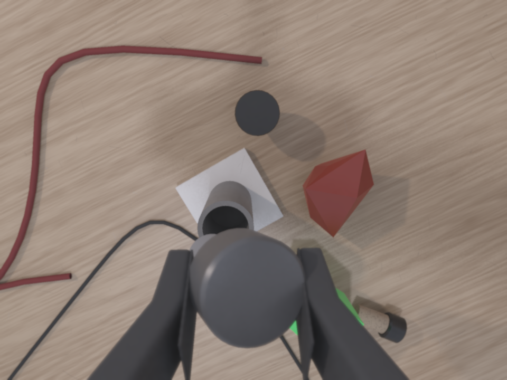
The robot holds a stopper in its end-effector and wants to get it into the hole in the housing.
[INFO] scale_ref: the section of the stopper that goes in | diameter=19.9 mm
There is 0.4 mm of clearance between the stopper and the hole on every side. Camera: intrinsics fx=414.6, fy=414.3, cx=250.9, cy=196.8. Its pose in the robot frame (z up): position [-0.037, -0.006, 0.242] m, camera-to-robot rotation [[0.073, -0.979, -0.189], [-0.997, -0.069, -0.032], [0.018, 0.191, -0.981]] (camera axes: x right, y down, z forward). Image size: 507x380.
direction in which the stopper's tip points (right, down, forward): [-0.36, -0.07, 0.93]
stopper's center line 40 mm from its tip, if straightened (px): (198, 313)
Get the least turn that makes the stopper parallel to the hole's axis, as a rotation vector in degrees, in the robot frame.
[-20, -8, 0]
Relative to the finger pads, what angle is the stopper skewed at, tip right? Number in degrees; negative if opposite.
-20.0
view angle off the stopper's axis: 19.9°
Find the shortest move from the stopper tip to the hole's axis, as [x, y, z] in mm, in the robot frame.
[-2.2, -3.1, 0.0]
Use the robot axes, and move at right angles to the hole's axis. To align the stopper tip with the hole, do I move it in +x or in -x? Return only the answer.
-x
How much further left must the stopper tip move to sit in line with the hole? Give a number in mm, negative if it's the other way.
-3.4
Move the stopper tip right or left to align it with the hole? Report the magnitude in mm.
right, 3.4 mm
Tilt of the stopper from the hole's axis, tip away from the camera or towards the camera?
away
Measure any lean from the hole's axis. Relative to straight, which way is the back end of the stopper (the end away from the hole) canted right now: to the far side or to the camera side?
Camera side
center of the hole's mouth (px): (225, 228)
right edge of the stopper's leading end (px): (233, 260)
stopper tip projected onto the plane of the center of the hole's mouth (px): (218, 223)
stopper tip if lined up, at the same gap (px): (219, 264)
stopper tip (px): (210, 257)
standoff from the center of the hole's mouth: 45.7 mm
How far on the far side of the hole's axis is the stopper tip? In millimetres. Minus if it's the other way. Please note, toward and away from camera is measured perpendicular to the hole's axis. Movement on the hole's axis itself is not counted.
-1.8
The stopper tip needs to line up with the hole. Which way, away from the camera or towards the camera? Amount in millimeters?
away, 1.8 mm
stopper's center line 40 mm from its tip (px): (254, 291)
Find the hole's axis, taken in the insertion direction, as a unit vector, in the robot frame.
[0.00, 0.00, -1.00]
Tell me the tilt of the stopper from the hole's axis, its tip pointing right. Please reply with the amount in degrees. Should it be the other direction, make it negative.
-18.3
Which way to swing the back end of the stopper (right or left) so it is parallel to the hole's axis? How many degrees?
left, 18.3°
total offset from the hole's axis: 3.8 mm
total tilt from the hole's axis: 21.0°
